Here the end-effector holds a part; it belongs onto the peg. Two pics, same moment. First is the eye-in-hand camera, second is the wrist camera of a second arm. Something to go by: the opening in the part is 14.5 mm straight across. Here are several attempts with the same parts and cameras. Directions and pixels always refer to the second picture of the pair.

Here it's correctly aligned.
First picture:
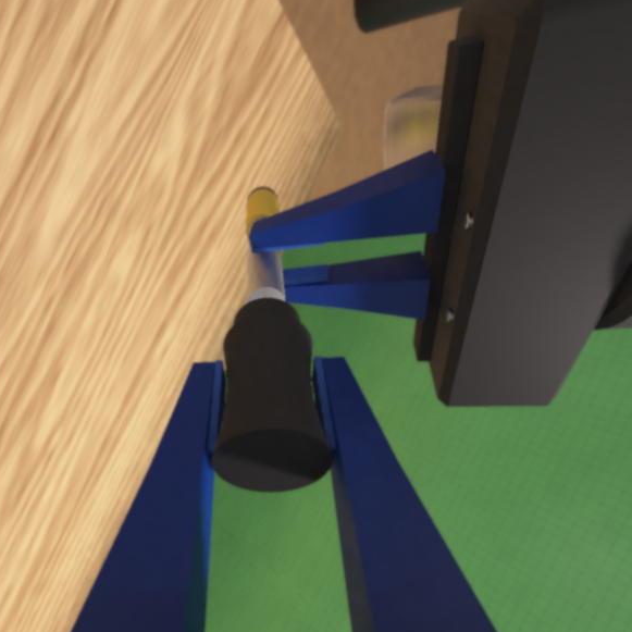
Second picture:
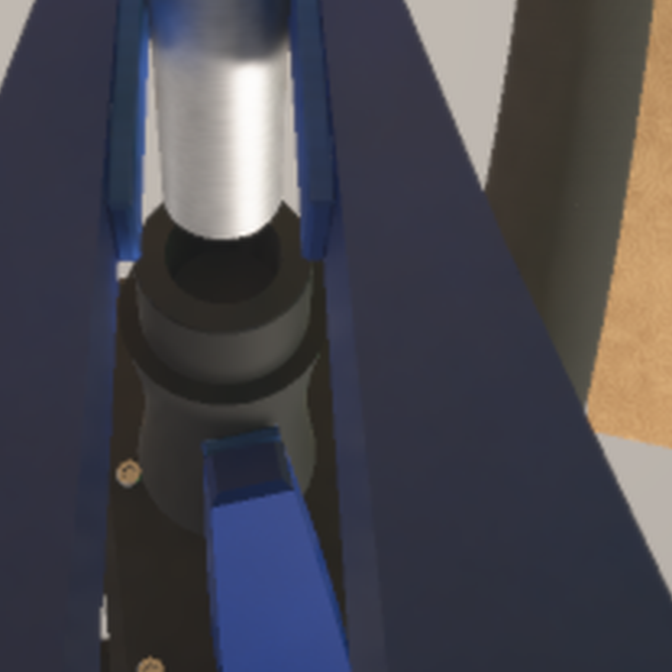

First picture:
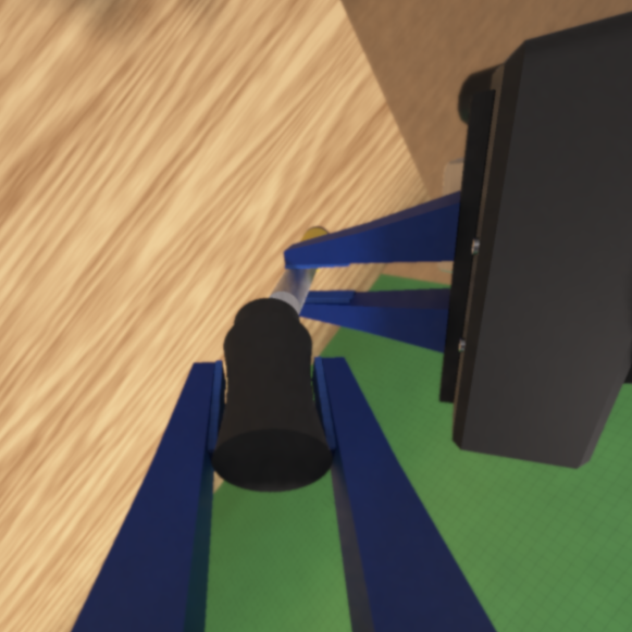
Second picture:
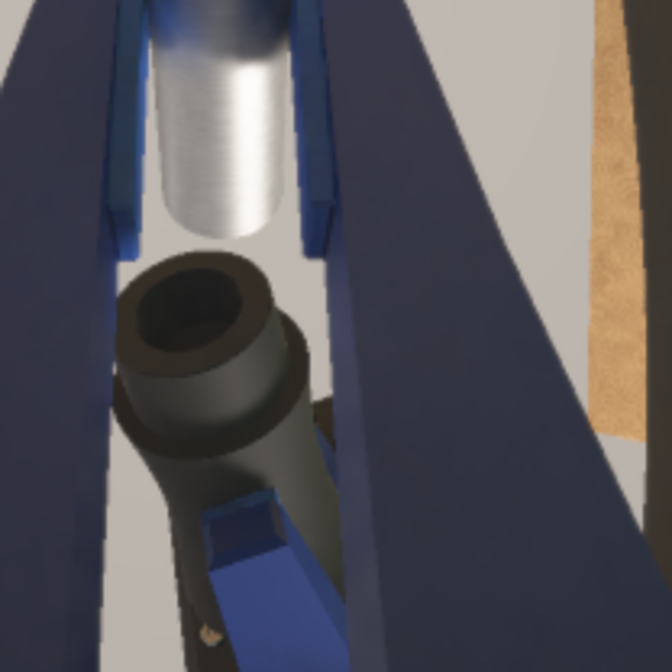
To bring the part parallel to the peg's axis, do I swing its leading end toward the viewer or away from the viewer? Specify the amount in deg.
14° toward

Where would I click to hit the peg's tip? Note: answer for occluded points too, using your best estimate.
[222, 188]

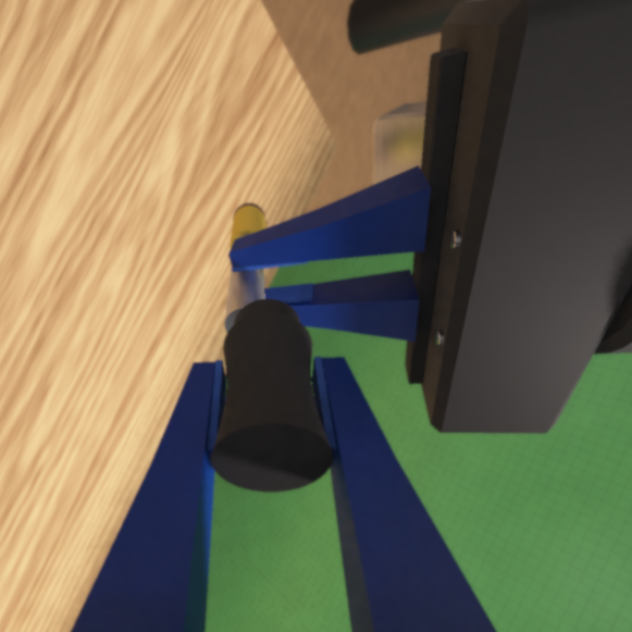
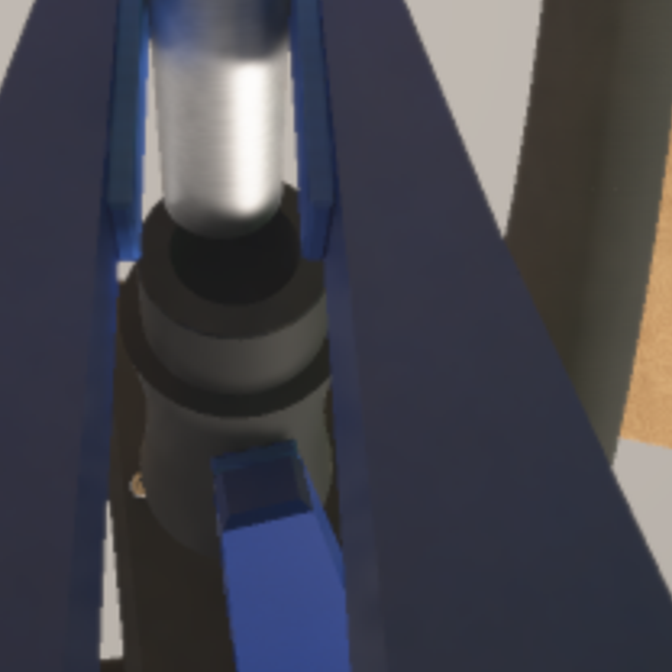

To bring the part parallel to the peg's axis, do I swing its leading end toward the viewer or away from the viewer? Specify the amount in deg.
0°

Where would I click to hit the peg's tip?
[222, 188]

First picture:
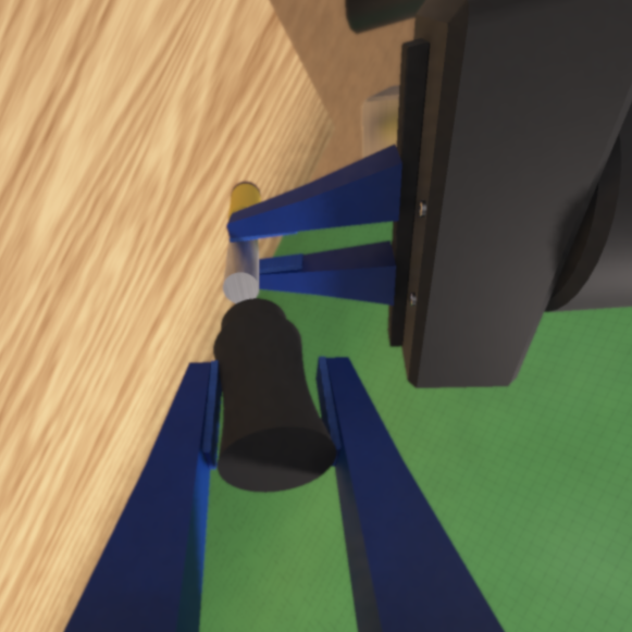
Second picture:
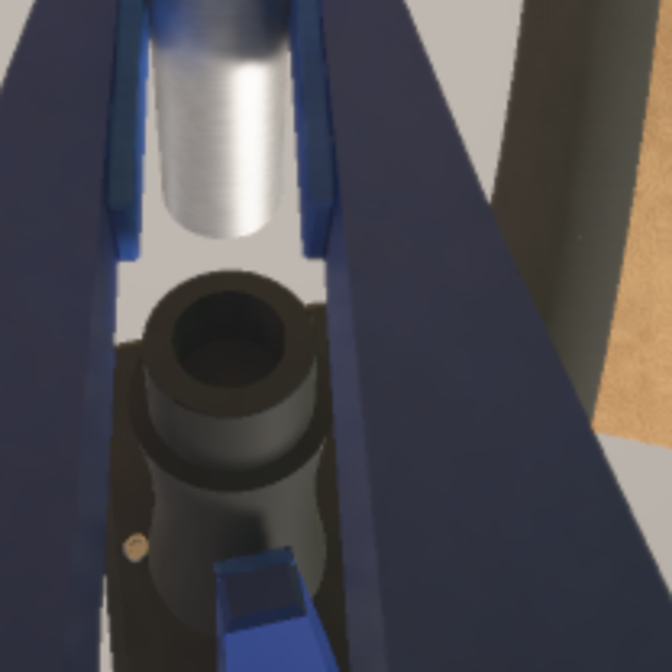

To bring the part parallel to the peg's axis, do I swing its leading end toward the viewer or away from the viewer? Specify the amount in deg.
6° toward

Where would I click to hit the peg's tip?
[222, 188]

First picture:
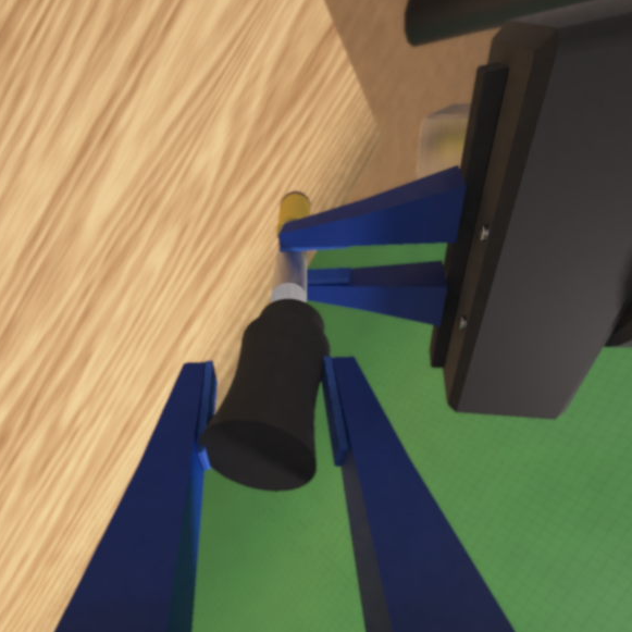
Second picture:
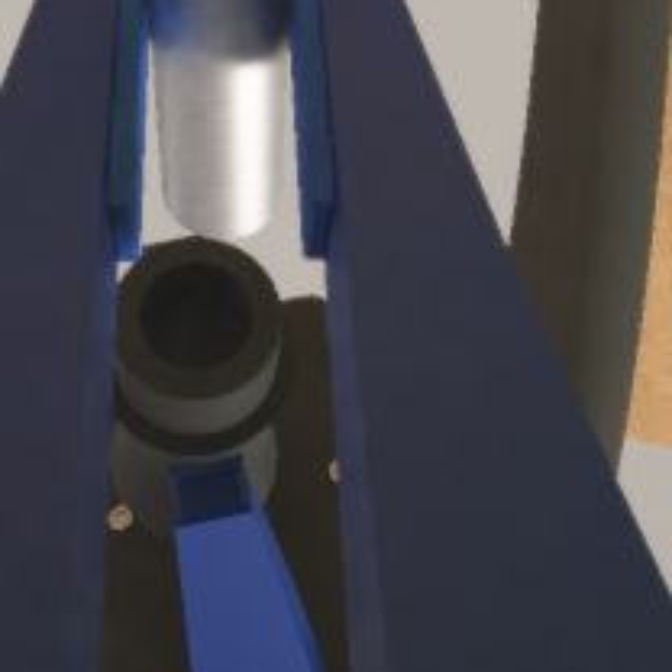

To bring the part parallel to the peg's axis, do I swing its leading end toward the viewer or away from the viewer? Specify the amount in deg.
7° away

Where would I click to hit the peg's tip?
[222, 188]

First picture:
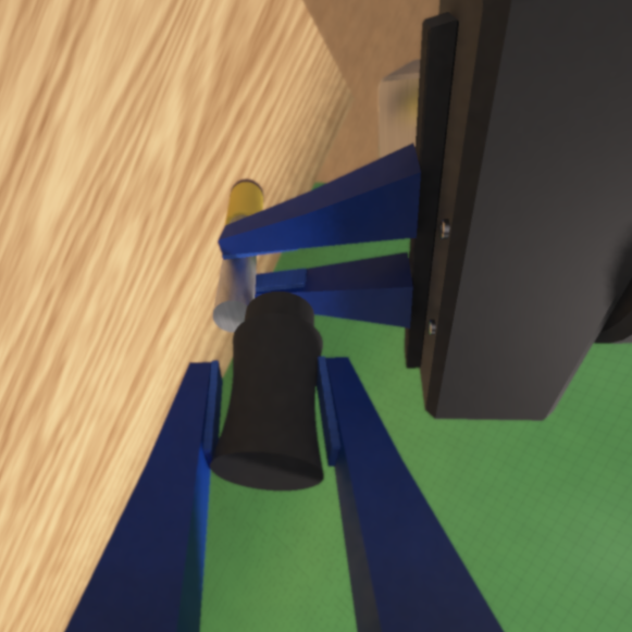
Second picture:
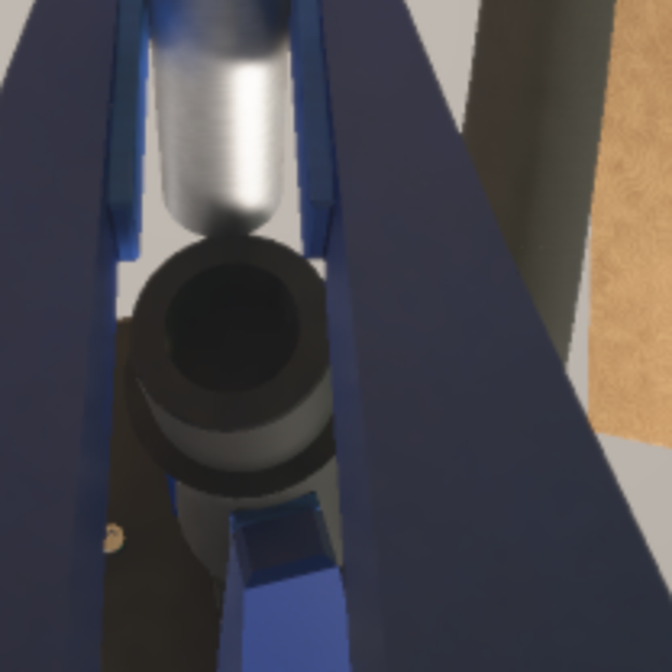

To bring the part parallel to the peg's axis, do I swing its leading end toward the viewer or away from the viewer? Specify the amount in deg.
6° away

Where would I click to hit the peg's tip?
[222, 188]
